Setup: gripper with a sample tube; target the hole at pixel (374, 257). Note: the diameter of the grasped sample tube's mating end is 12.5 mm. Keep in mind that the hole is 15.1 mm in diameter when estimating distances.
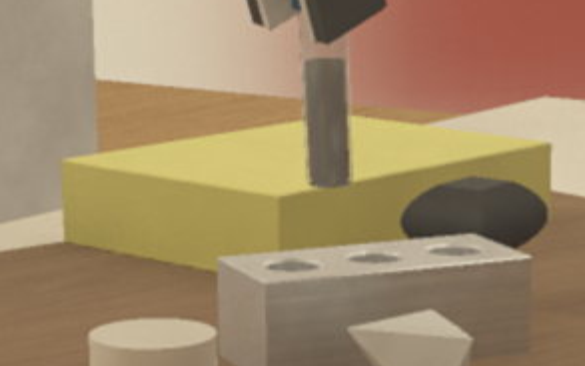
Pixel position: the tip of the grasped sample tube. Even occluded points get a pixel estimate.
(329, 183)
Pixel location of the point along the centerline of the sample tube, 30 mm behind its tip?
(325, 68)
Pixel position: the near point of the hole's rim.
(375, 262)
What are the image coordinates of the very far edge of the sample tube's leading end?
(330, 178)
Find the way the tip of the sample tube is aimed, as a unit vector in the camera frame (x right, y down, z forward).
[0.03, 0.95, 0.31]
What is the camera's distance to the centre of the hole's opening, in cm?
60.7 cm
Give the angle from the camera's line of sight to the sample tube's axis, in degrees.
78°
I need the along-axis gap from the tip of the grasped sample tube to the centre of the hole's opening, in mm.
21.8 mm
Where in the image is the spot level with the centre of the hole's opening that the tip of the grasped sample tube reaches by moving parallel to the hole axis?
(330, 265)
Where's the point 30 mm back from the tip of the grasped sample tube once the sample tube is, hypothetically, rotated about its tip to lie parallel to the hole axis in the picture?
(329, 68)
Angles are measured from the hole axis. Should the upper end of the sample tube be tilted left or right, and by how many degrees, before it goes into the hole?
Right, 2 degrees
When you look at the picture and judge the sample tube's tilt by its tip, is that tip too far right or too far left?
The tip is too far right.
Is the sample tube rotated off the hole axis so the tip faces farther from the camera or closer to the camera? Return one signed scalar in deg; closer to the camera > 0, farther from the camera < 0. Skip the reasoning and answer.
-2
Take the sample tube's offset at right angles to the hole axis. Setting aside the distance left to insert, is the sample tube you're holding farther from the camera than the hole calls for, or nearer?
Nearer
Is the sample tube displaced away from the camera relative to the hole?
No
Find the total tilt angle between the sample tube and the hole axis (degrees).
3°
